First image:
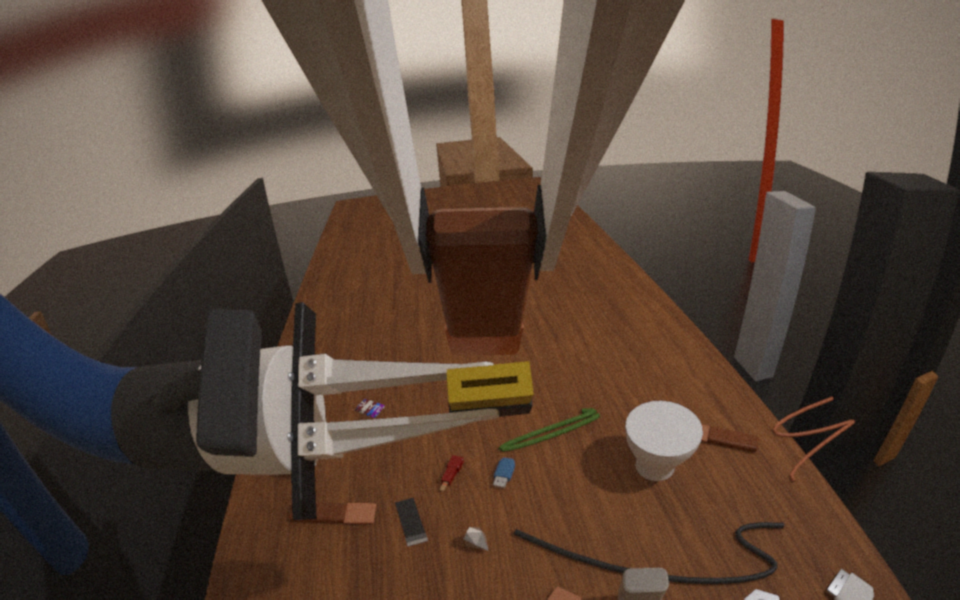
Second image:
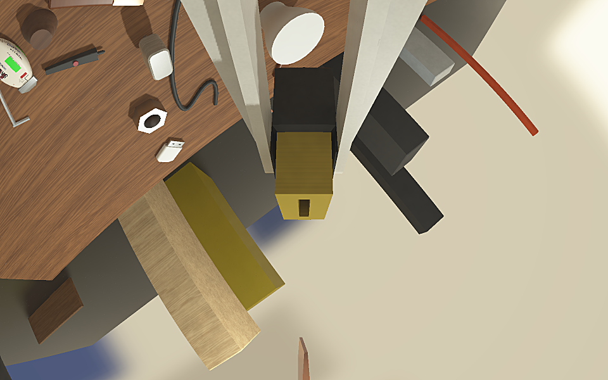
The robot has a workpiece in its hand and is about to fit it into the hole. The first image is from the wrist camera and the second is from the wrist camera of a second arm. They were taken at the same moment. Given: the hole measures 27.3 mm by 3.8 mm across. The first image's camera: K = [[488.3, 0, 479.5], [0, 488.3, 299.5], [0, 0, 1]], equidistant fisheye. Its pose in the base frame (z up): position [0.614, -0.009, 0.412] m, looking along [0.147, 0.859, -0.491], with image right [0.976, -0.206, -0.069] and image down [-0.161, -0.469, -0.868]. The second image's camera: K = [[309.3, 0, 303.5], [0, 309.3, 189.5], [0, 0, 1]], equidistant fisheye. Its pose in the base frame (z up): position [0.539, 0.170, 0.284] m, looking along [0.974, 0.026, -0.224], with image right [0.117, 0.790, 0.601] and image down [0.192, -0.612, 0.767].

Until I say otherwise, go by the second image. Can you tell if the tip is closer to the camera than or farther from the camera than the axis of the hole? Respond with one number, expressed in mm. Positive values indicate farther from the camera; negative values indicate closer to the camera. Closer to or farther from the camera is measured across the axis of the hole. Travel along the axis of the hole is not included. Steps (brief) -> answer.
The second image: tip at (303, 343), hole at (303, 209)
The first image: tip at (484, 354), hole at (489, 381)
Let g be the gap along the axis, d the offset away from the second image's camera, and s the offset to the right in the second image
s ≈ -0.3 mm
In the second image it looks 44.6 mm out along the axis: 0.98 g + 0.21 d = 44.6
In the first image it looks -2.1 mm across the axis (right is positive): 0.99 d - 0.12 s = -2.1
Solving: g = 46.0 mm, d = -2.2 mm
So: -2.2
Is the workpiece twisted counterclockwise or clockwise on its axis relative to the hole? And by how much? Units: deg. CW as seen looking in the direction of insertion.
4° clockwise
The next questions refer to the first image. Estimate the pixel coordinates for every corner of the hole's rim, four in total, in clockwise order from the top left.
(460, 380), (517, 375), (518, 383), (461, 388)
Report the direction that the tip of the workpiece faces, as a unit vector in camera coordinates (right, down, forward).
[0.02, 0.40, 0.92]
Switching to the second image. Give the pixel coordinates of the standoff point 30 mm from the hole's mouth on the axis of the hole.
(303, 296)
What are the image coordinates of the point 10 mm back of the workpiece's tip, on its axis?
(303, 371)
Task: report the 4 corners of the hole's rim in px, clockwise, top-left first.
(297, 199), (310, 199), (308, 216), (299, 216)
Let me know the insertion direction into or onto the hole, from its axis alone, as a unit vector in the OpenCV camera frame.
[0.00, -0.96, 0.27]
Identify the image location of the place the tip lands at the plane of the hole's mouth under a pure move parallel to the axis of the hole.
(303, 207)
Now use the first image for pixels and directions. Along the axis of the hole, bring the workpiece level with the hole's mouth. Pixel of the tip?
(485, 382)
